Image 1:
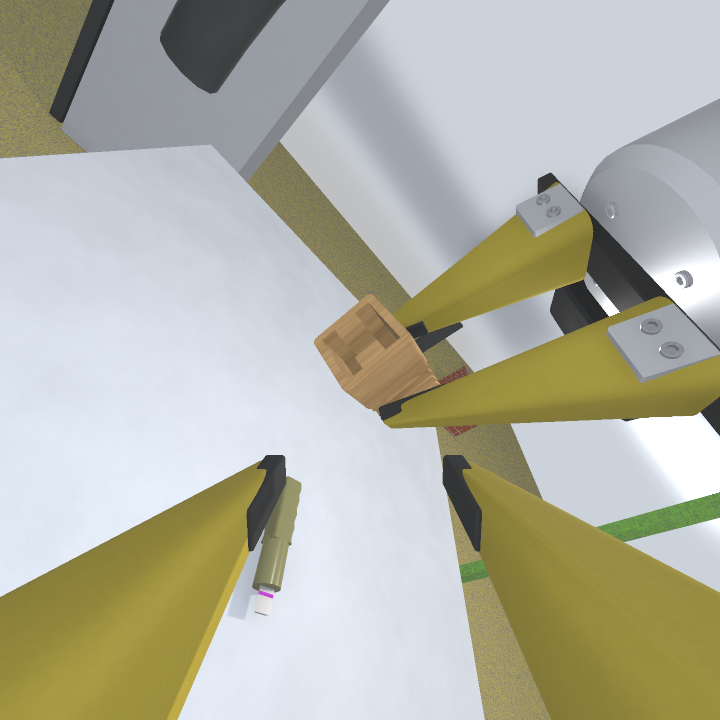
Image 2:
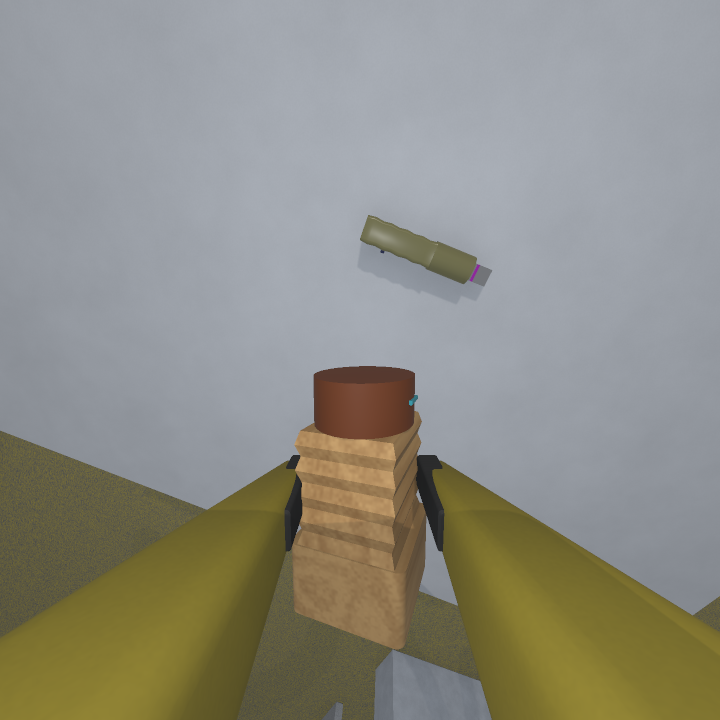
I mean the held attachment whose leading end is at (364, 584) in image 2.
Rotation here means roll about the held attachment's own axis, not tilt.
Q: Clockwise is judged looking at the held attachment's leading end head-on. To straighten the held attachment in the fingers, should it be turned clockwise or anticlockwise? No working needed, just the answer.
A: Clockwise
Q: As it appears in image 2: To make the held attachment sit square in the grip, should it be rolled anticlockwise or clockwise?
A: Anticlockwise
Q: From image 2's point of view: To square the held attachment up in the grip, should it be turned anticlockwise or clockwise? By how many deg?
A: 21° anticlockwise
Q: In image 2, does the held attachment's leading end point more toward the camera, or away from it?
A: Away
